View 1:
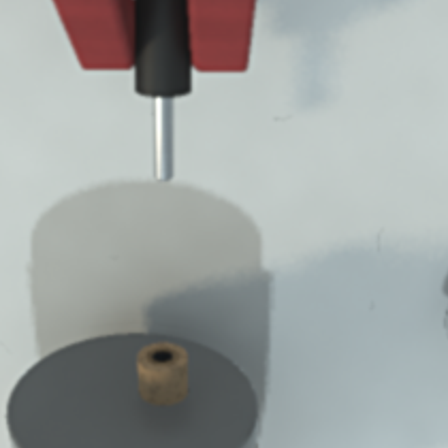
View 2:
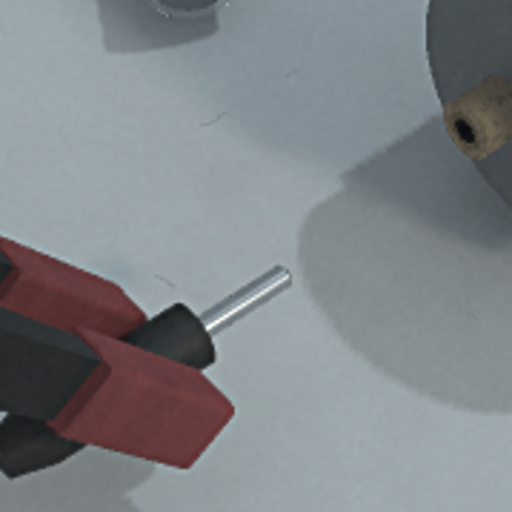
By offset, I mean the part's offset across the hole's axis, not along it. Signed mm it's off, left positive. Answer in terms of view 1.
-1.1 mm
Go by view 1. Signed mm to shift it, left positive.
1.1 mm
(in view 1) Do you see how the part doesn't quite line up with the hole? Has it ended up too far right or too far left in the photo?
It's ended up too far right.
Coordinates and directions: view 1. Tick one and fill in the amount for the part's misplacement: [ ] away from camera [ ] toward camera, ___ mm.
Away from camera, 7.7 mm
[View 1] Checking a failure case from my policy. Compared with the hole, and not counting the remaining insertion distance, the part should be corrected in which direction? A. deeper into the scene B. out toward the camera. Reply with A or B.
B
